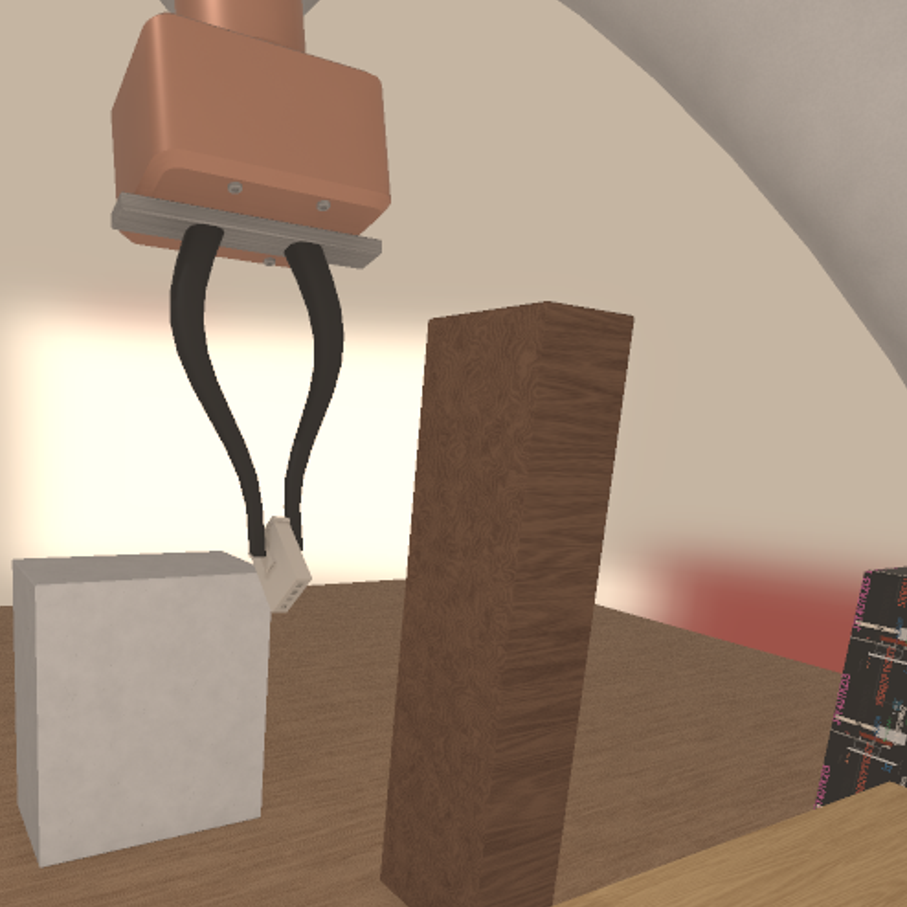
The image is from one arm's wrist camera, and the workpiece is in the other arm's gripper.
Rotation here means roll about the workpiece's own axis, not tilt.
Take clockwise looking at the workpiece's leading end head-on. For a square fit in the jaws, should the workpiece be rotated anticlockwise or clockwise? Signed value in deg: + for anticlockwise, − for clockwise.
8

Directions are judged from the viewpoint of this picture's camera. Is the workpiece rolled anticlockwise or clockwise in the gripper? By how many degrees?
8 deg clockwise

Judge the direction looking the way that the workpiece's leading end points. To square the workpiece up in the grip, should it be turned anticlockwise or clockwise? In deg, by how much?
8 deg clockwise

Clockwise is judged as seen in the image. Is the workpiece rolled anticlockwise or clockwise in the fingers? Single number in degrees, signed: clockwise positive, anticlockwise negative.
8
